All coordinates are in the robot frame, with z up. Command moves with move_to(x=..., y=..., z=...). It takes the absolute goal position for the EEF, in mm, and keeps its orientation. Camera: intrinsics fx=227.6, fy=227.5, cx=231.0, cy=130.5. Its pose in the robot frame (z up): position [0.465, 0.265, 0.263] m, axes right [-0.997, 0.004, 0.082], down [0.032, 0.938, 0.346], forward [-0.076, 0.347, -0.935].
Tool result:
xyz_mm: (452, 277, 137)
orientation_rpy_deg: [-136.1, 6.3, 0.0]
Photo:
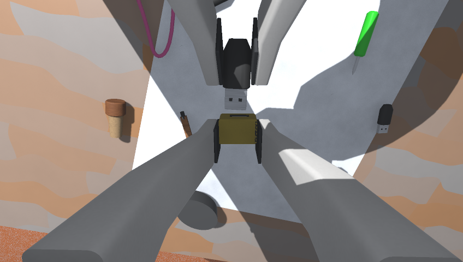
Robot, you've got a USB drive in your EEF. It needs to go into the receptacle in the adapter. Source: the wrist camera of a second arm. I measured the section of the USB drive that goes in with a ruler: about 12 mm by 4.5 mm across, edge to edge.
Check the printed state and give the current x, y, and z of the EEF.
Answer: (452, 277, 137)
